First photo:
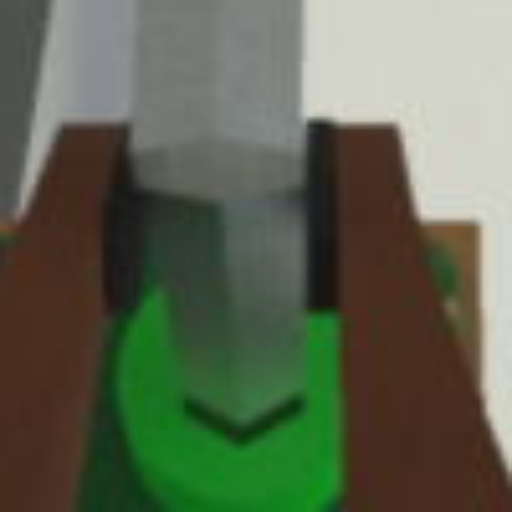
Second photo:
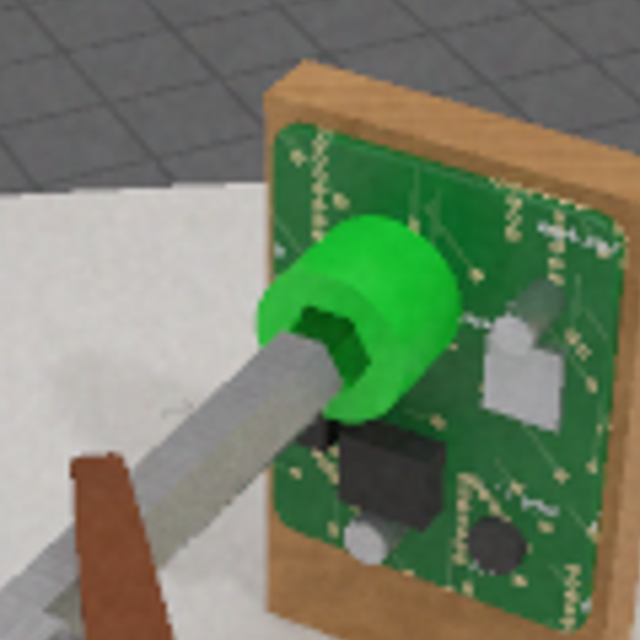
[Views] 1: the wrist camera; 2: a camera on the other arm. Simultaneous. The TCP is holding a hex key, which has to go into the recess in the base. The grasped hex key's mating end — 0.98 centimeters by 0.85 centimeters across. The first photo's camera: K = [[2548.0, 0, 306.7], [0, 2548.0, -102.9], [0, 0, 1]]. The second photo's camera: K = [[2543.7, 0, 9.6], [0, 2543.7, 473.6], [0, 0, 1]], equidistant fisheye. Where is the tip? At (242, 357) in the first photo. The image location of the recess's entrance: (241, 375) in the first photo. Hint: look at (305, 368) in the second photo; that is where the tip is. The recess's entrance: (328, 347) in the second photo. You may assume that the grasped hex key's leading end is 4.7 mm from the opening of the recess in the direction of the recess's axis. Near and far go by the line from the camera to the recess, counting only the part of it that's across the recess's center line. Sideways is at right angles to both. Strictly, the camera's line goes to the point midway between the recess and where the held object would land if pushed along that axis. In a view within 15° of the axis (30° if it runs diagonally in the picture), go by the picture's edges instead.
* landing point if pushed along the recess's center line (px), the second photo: (328, 346)
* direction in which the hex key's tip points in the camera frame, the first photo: [0.00, 0.44, 0.90]
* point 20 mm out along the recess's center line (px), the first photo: (234, 292)
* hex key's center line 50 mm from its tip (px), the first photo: (220, 88)
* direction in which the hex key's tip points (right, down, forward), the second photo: [0.59, -0.52, 0.62]
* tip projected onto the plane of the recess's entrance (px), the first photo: (244, 375)
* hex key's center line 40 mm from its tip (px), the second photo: (79, 584)
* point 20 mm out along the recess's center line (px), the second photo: (225, 447)
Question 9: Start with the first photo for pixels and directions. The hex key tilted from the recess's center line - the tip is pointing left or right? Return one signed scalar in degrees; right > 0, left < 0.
0
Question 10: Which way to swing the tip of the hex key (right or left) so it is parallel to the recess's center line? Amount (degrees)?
0°
